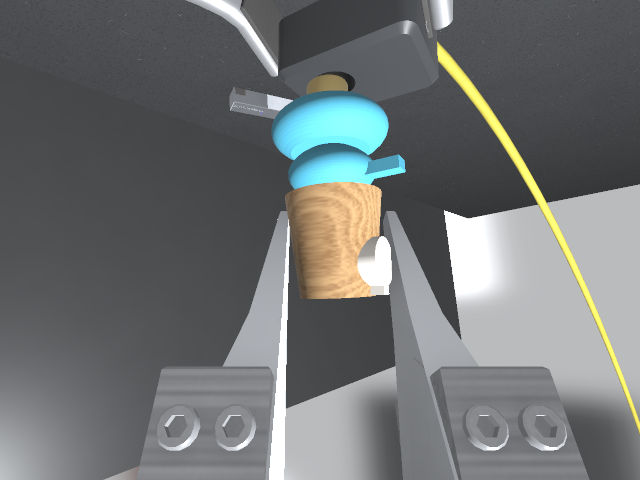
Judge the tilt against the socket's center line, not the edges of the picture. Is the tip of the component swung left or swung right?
It's swung left.

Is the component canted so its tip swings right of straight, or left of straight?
Left

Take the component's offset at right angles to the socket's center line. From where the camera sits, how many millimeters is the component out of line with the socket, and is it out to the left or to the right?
1.8 mm, to the left

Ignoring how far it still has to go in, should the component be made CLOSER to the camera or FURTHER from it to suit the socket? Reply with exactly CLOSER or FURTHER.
FURTHER
